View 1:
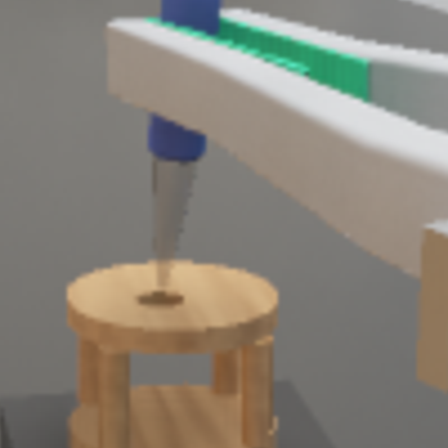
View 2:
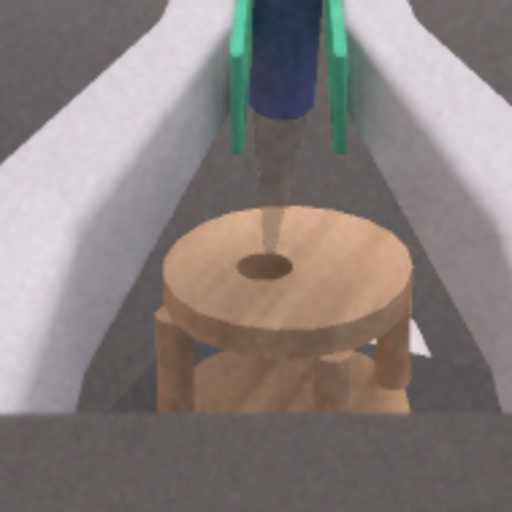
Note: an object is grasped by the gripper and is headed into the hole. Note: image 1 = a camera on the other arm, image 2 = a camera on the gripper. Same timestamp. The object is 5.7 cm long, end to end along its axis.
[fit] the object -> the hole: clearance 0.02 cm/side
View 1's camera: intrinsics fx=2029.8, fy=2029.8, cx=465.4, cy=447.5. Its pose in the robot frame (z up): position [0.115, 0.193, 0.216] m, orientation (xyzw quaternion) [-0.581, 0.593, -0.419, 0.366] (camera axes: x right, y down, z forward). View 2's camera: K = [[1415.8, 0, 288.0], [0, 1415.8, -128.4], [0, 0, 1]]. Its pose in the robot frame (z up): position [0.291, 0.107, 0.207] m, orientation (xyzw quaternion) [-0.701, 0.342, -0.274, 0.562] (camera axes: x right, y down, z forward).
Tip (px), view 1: [161, 287]
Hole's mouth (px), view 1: [160, 299]
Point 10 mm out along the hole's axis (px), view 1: [159, 239]
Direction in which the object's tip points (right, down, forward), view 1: [-0.16, 0.91, 0.39]
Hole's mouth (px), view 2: [264, 266]
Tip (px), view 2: [269, 253]
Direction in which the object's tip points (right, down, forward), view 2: [-0.07, 0.95, 0.30]
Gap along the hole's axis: 1.7 mm
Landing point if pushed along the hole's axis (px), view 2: [269, 264]
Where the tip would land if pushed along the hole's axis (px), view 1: [161, 297]
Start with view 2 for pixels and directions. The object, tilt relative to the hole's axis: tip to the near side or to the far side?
Far side
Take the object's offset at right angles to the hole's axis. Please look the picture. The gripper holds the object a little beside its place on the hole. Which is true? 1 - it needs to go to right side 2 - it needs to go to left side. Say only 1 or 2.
2
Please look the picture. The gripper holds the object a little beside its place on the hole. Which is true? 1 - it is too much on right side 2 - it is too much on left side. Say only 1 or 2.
1
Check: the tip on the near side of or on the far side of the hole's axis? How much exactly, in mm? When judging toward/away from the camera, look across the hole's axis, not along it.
Far side, 0.6 mm
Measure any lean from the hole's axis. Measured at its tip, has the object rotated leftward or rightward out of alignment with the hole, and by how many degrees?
Leftward, 4°
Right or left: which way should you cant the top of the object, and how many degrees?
Left, 4 degrees
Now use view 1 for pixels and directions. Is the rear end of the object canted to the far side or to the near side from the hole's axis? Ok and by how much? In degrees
Near side, 2 deg
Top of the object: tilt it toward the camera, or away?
Away
